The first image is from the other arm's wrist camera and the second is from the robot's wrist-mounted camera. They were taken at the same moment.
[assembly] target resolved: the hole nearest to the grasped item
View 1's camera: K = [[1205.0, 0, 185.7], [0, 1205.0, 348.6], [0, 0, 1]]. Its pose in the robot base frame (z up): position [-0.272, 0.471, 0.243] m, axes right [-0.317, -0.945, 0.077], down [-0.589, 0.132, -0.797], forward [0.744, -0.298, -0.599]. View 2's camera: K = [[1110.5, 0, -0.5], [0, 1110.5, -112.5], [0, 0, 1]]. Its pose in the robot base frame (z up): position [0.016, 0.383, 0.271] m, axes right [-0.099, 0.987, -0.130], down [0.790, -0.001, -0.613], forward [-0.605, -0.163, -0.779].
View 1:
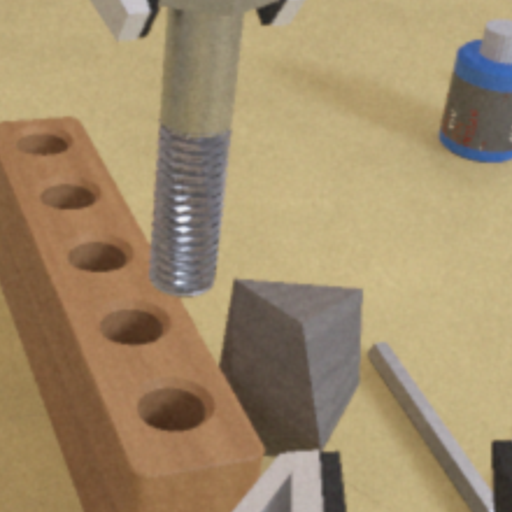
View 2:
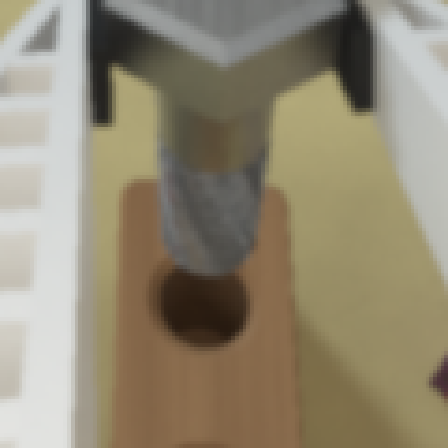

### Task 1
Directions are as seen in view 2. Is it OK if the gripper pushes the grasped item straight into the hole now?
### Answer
No. Shift the grasped item 1 mm away from the viewer. Then push it straight in.
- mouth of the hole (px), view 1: [172, 403]
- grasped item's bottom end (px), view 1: [181, 280]
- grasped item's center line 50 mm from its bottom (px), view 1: [199, 79]
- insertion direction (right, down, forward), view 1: [-0.08, 0.80, 0.60]
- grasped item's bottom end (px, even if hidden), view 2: [208, 230]
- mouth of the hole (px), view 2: [204, 299]
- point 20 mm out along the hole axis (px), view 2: [205, 262]
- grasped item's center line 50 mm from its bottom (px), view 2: [215, 88]
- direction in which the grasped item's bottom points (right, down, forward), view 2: [0.13, 0.61, 0.78]
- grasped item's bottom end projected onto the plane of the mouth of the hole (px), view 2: [205, 302]
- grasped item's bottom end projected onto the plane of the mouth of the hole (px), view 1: [170, 402]
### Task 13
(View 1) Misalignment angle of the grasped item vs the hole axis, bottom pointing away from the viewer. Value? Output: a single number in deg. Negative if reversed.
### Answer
0
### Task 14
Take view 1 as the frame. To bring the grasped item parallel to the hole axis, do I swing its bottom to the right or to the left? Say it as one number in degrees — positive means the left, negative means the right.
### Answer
0
